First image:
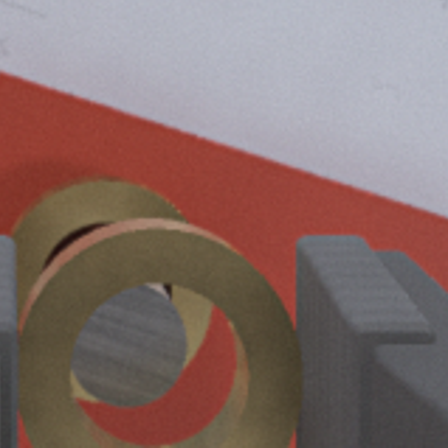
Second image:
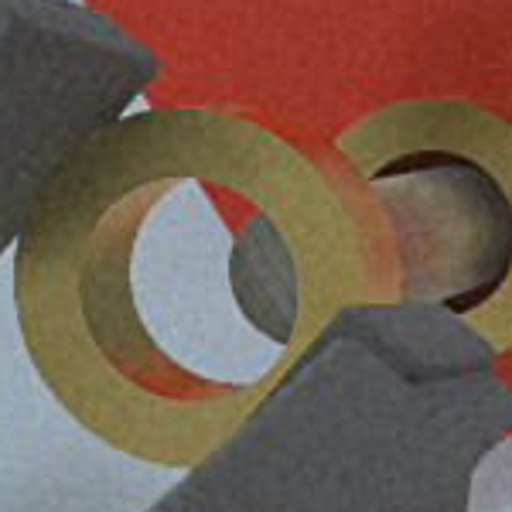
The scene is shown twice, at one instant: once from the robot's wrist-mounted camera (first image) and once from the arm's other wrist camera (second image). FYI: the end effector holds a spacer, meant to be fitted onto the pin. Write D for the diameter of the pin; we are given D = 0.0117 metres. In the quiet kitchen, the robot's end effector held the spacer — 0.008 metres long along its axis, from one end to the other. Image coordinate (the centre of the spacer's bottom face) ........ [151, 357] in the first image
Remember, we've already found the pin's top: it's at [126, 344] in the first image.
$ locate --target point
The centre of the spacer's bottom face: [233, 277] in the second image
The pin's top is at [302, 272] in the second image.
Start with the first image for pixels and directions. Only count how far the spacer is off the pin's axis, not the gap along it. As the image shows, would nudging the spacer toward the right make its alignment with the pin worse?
Yes
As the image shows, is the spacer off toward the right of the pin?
Yes
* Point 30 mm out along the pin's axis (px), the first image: [155, 419]
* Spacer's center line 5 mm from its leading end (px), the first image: [156, 369]
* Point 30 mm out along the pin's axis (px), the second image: [119, 326]
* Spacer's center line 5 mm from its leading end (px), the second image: [204, 285]
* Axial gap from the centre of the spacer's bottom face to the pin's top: 9 mm
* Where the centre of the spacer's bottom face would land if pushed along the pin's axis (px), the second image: [282, 264]
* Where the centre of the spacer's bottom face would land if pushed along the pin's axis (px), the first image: [142, 338]
